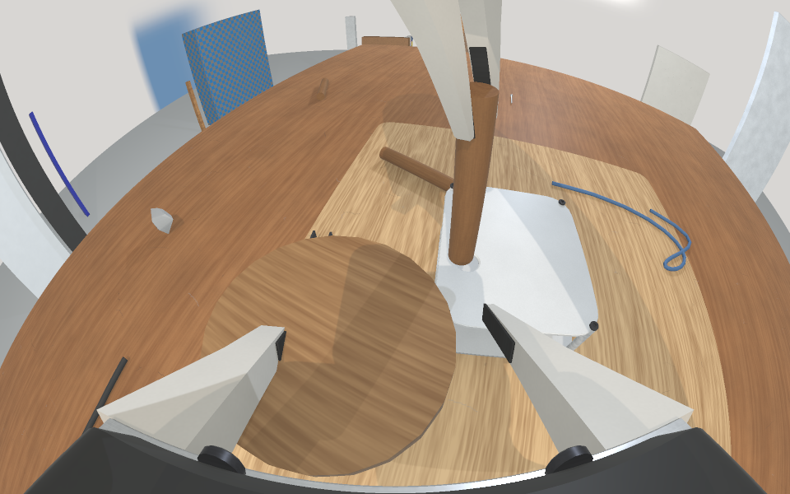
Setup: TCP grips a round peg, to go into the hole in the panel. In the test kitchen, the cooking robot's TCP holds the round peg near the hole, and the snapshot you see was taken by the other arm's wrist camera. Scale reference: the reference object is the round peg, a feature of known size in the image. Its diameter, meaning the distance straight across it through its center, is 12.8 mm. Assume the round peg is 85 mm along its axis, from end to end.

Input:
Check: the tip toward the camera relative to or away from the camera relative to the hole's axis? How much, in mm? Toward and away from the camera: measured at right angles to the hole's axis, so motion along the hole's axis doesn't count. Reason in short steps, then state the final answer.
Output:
Tip at (460, 254), hole at (467, 261)
Gap along the axis ≈ 10.1 mm
Pushed straight in, it lands at (457, 267)
Its miss has a component of 8.4 px toward the camera
Scale that way ≈ 1.45 px/mm
Offset = 8.4 / 1.45 = 5.8 mm
So: Toward, 5.8 mm
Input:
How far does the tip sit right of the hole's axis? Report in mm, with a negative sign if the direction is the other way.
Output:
-4.0
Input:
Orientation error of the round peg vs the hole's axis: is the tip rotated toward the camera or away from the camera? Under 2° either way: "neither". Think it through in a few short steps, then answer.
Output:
If it were straight, the round peg would be seen about 41° from end-on
It's seen about 36° from end-on
Its upper end leans 41 - 36 = 5° toward the camera, so its tip points away from the camera
So: Away
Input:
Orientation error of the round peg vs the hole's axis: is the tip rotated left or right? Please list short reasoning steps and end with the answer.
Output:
Tip at (460, 254)
50 mm back along its center line: (470, 176)
If it were straight, that would be at (478, 171)
The difference has a component of 6.4 px left
At about 2.62 px/mm, that's 6.4 / 2.62 = 2.4 mm
Its upper end leans asin(2.4 / 50) = 3° that way, so its tip points right
So: Right
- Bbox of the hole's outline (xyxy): [455, 251, 478, 270]
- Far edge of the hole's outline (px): (469, 252)
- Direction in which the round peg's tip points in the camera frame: [0.09, 0.60, 0.79]
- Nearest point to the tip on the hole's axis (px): (470, 248)
